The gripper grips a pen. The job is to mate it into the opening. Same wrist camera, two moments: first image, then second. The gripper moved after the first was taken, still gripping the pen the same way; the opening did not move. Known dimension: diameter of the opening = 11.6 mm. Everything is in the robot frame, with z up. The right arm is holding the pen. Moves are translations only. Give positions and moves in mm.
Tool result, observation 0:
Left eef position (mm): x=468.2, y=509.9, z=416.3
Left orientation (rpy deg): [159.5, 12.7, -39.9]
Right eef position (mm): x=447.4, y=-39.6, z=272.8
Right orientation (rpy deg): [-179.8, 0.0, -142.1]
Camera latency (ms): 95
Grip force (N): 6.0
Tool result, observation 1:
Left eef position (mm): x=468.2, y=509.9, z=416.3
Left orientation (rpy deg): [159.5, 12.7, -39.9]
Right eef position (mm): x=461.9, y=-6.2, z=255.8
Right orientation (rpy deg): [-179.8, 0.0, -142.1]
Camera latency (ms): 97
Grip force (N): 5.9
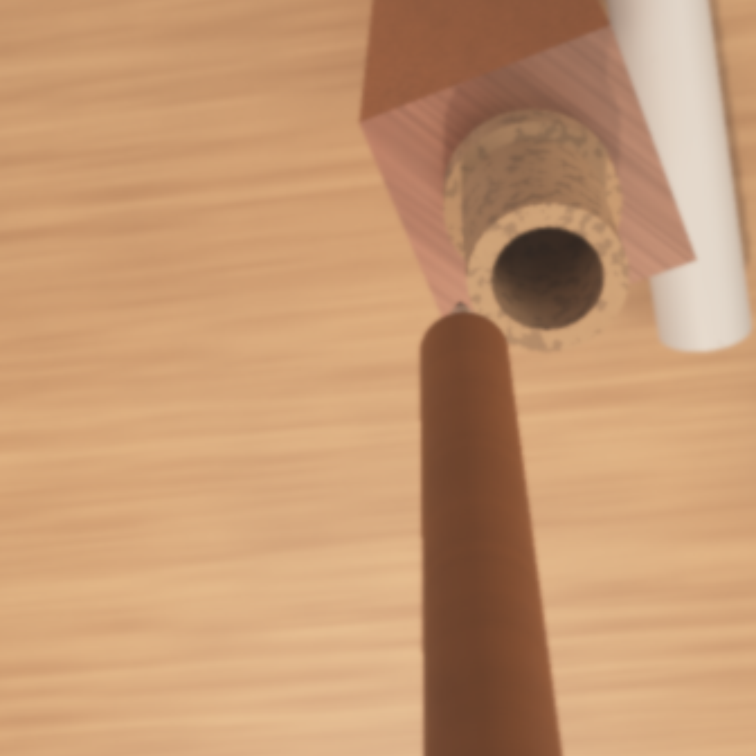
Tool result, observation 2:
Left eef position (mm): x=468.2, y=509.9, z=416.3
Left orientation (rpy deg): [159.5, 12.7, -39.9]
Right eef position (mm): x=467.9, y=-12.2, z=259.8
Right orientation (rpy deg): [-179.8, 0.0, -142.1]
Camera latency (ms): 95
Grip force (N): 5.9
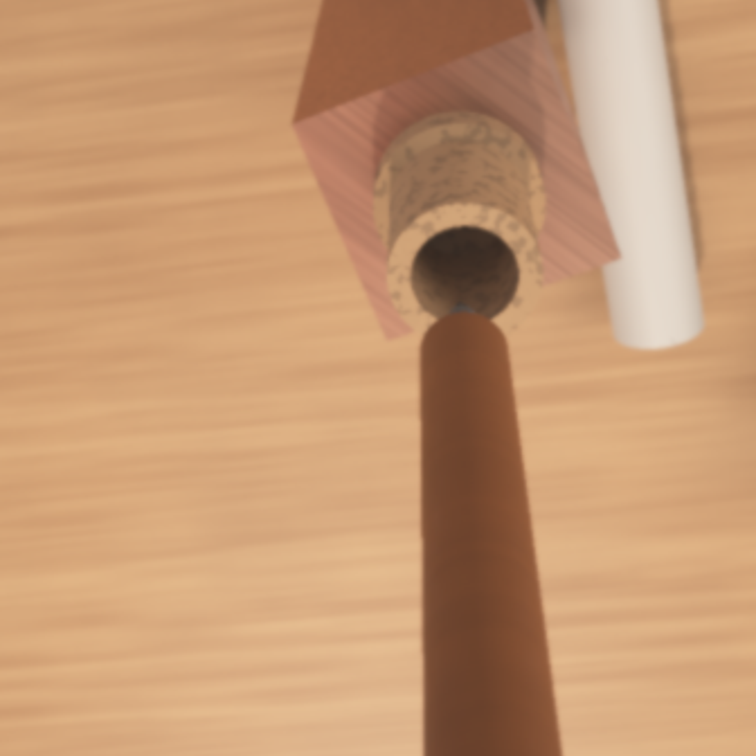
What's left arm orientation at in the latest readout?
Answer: [159.5, 12.7, -39.9]
